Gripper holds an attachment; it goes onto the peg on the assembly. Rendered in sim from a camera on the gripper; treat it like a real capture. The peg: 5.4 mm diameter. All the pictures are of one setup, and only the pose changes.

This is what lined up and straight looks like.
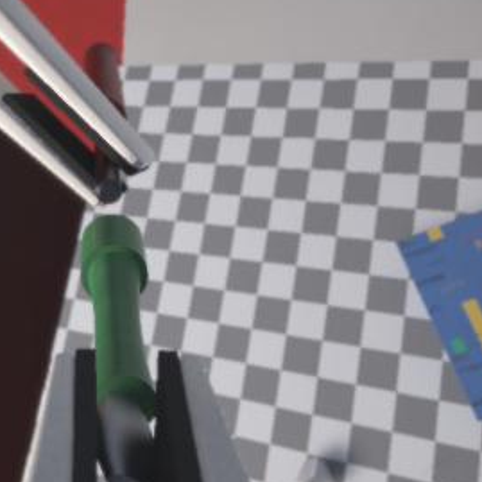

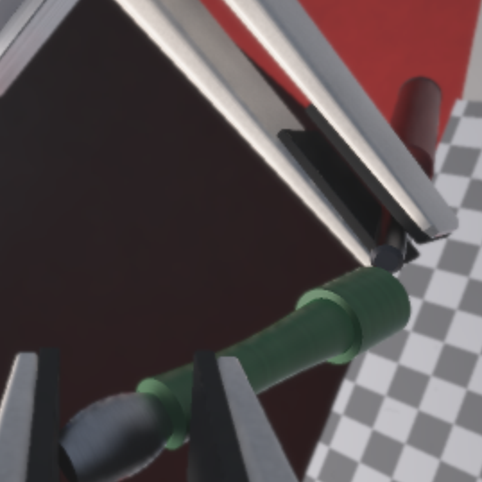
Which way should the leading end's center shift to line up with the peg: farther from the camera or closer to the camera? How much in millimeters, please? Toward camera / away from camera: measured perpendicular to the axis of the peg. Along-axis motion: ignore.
2 mm farther
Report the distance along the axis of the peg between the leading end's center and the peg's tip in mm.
18 mm

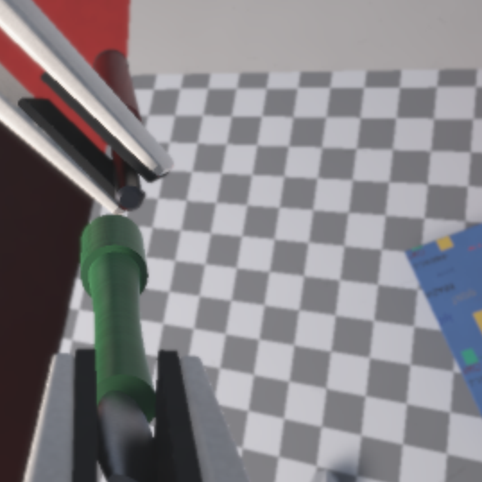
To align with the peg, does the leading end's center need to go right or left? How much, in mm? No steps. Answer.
4 mm right
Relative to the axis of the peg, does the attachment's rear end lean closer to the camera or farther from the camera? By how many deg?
1° farther
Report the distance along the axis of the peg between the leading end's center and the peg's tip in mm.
19 mm

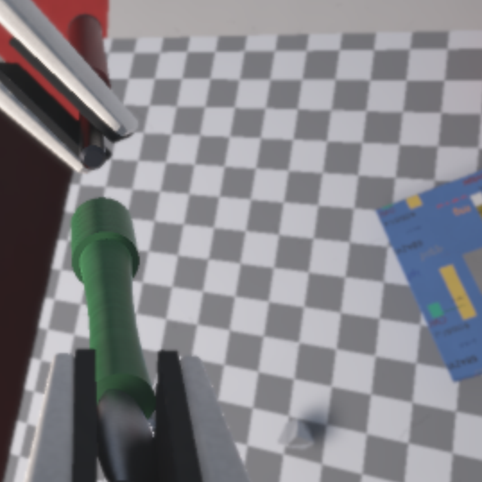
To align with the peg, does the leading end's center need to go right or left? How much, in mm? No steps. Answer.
1 mm left
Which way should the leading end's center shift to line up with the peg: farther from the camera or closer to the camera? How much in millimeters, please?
1 mm closer
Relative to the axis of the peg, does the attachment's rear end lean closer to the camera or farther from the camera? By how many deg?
2° farther
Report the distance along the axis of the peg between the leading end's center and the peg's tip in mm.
29 mm

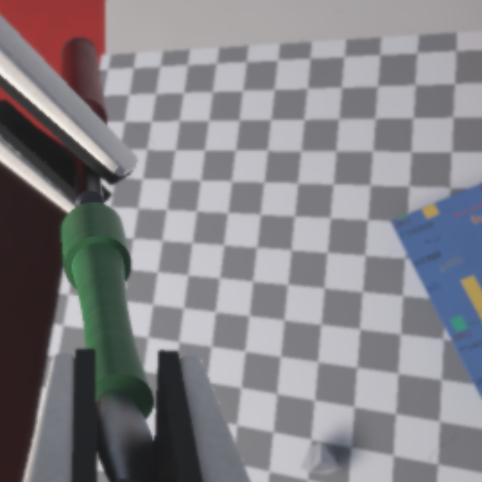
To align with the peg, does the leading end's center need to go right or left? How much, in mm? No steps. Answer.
0 mm
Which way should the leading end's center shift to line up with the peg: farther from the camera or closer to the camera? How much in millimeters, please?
1 mm farther
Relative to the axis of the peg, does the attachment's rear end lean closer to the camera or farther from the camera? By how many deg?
2° farther
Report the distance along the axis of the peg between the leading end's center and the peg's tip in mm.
13 mm

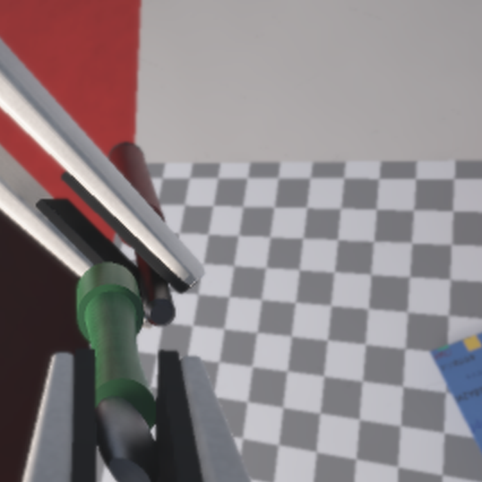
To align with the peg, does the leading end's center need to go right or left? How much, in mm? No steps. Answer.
9 mm right
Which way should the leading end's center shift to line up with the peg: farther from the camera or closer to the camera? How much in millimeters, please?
6 mm farther
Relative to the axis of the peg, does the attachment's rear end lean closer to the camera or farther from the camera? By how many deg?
3° closer
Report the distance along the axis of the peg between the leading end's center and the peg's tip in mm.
1 mm

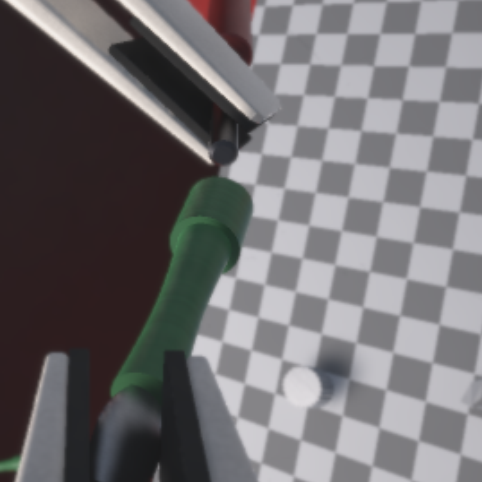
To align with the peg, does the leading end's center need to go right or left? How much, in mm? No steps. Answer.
0 mm
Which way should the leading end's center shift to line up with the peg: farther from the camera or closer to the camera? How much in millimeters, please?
0 mm
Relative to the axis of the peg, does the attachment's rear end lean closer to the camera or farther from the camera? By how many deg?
1° farther
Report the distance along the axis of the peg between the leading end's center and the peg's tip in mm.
18 mm

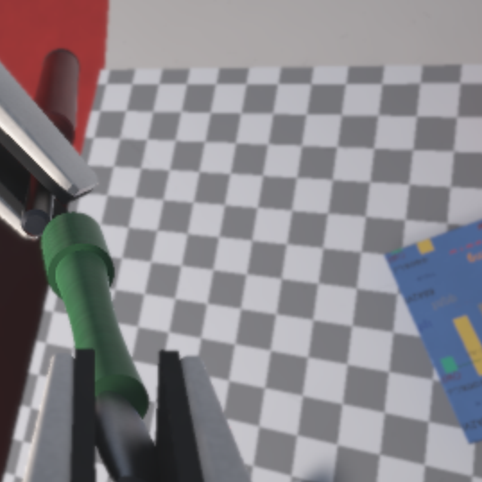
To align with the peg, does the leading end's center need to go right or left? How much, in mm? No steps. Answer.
7 mm left
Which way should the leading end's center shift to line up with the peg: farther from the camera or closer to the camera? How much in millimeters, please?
0 mm
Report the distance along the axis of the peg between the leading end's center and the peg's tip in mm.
3 mm
